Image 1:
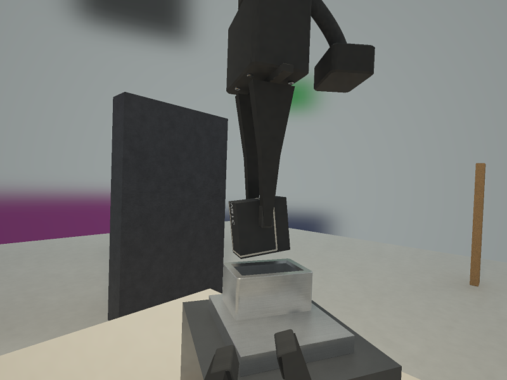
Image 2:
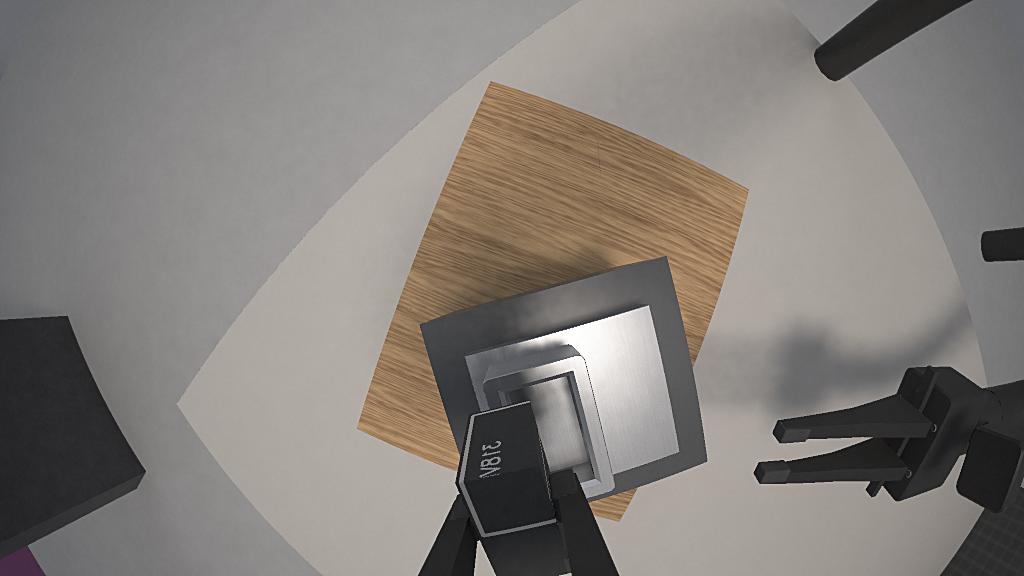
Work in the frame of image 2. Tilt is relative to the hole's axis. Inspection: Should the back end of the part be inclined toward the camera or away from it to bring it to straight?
The back end should be inclined 7° toward the camera.
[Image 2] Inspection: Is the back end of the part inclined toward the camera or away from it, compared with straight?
The back end is inclined 7° away from the camera.
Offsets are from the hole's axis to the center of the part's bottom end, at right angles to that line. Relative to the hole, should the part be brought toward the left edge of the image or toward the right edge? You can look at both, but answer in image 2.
It should be brought toward the right edge.
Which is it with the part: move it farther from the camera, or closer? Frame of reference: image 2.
Move it closer to the camera, 1.7 mm.
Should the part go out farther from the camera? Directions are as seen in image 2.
No
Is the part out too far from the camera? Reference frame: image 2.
Yes
